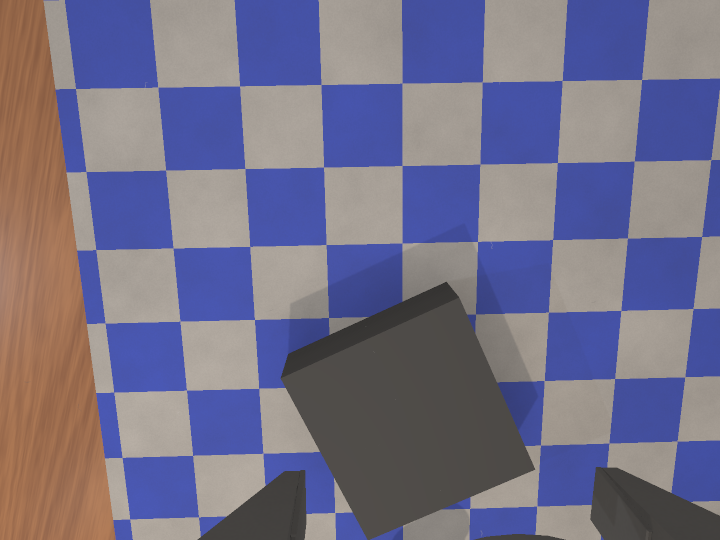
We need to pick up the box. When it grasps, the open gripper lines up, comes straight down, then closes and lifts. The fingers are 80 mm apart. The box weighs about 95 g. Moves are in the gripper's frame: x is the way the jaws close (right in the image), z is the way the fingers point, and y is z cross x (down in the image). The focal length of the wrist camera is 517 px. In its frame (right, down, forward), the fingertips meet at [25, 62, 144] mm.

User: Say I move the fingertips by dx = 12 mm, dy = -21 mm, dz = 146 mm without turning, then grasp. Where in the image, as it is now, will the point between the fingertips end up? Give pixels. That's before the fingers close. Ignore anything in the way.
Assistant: [421, 291]

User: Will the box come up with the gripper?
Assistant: No
